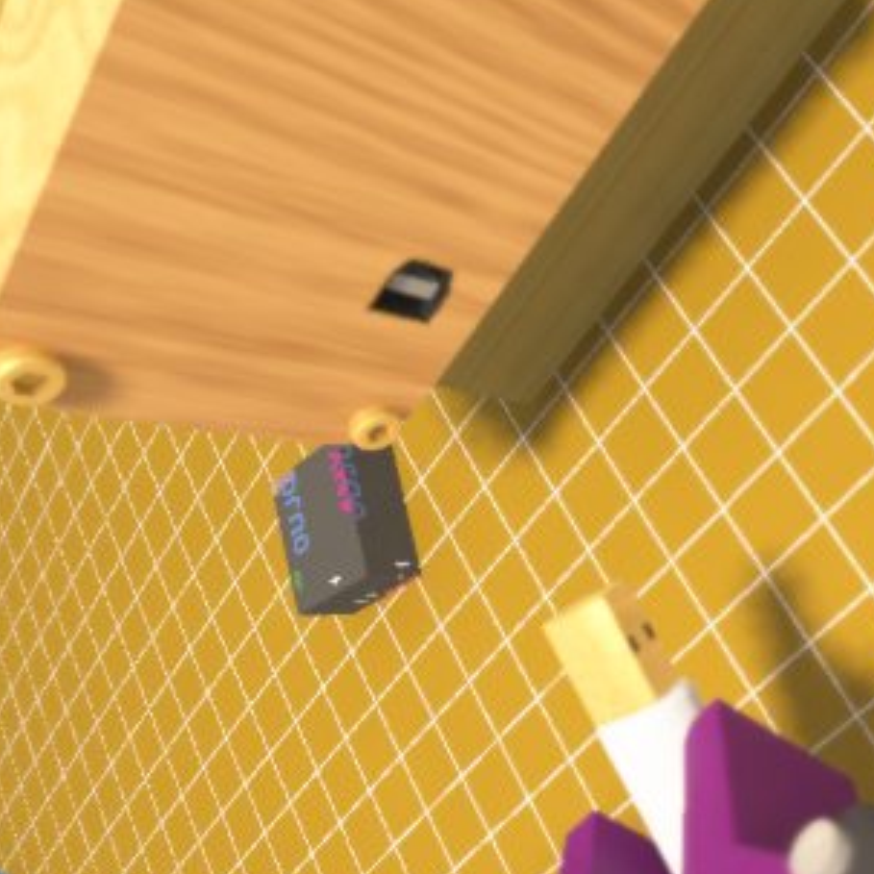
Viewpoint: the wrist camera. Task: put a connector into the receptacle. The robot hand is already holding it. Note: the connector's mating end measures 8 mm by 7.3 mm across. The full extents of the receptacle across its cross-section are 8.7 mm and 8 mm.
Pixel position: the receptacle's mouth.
(415, 291)

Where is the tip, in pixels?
(587, 599)

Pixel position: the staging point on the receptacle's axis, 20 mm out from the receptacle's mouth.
(488, 414)

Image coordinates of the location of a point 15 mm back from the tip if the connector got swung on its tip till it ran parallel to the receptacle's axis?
(658, 720)

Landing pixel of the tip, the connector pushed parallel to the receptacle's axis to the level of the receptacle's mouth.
(407, 291)

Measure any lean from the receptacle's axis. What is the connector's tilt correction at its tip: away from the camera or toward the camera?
The tip needs 30° away from the camera.

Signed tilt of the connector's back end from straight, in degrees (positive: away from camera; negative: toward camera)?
+30°

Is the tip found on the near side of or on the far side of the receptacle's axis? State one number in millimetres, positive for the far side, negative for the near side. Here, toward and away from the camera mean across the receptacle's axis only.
-0.6

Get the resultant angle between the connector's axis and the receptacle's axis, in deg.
30
